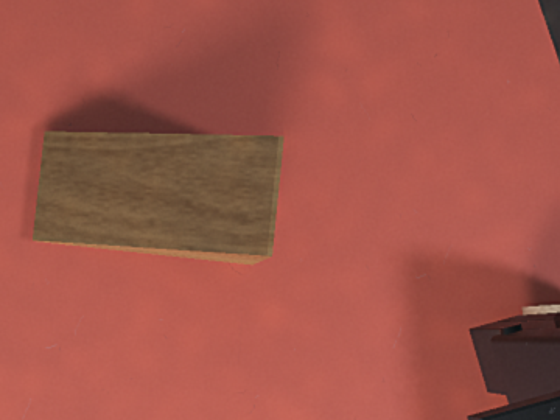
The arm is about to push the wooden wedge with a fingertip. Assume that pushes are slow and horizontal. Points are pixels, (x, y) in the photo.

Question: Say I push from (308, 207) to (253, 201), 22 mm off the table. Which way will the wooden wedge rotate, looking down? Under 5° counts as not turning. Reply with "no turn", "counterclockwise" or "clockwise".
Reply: no turn
